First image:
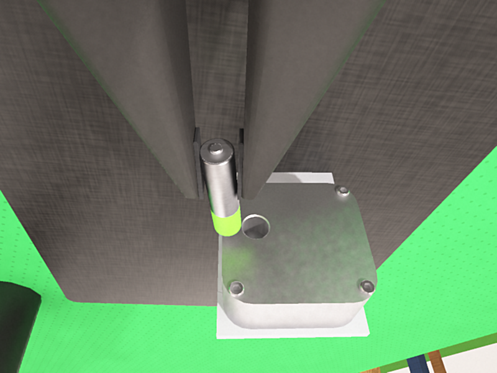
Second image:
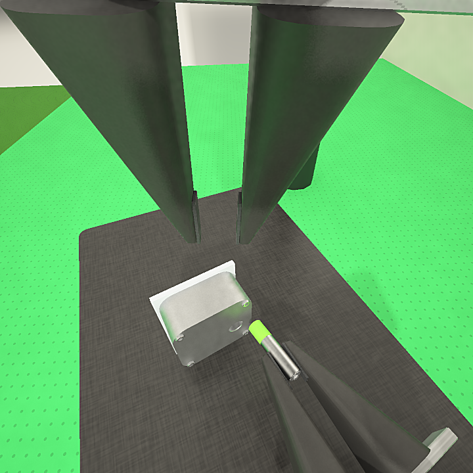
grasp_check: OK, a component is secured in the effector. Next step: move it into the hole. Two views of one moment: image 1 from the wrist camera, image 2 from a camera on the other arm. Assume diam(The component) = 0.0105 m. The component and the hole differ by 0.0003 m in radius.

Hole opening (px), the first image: x=255, y=226
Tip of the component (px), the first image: x=227, y=224
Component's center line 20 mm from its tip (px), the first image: x=223, y=196
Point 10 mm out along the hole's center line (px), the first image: x=257, y=212
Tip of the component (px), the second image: x=254, y=324
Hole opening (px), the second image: x=235, y=326
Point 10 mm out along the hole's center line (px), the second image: x=242, y=337
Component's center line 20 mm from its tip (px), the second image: x=271, y=346
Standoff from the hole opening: 7.3 mm
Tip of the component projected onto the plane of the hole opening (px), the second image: x=249, y=317
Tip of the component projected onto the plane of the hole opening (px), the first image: x=227, y=234

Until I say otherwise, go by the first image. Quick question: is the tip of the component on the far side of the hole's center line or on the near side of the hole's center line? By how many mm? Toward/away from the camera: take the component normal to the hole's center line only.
4.3 mm to the near side

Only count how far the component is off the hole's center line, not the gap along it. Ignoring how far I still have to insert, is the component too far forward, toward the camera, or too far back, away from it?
It's too far forward.

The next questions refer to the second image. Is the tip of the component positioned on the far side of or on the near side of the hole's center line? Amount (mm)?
0.7 mm to the near side
